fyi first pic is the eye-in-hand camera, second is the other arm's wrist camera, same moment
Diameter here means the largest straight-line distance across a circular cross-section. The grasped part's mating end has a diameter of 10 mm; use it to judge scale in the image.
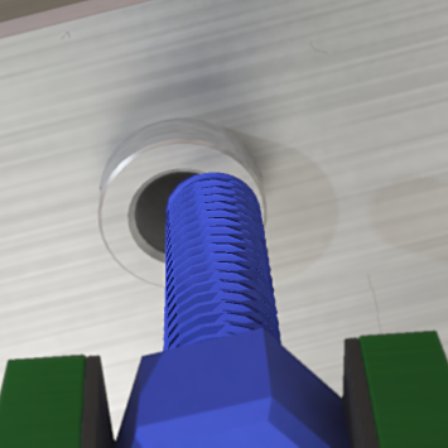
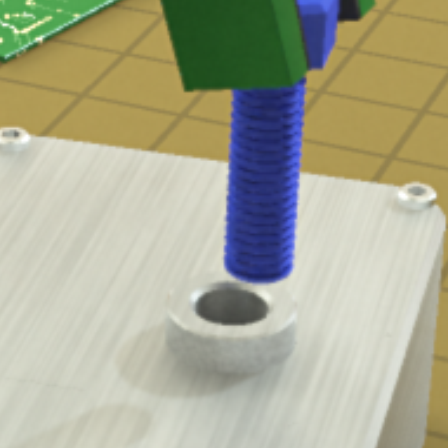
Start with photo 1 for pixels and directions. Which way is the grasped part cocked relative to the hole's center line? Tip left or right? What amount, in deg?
right, 1°

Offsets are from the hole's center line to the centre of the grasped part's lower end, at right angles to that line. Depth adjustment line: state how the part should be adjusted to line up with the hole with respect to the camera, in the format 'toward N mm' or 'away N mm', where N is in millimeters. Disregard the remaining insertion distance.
away 5.2 mm

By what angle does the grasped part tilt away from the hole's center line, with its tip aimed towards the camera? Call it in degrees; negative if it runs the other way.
0

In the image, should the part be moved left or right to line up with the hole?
Left
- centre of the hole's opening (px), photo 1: (182, 217)
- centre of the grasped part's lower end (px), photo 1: (213, 213)
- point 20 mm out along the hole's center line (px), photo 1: (187, 318)
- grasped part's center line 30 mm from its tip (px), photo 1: (225, 396)
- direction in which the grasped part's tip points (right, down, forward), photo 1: [-0.03, -0.37, 0.93]
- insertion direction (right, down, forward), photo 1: [-0.05, -0.37, 0.93]
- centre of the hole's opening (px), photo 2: (231, 303)
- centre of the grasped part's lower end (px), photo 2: (258, 267)
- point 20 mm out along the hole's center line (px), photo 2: (236, 181)
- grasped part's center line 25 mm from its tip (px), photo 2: (267, 106)
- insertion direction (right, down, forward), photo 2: [-0.02, 0.86, 0.51]
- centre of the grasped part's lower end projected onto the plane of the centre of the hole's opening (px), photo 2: (255, 322)
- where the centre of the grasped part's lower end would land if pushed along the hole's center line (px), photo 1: (209, 174)

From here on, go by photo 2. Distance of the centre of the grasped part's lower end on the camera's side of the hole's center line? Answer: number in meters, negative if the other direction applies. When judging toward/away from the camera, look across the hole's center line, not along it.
+0.0050

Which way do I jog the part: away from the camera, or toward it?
away

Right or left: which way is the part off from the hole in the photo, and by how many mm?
Right, 3.5 mm
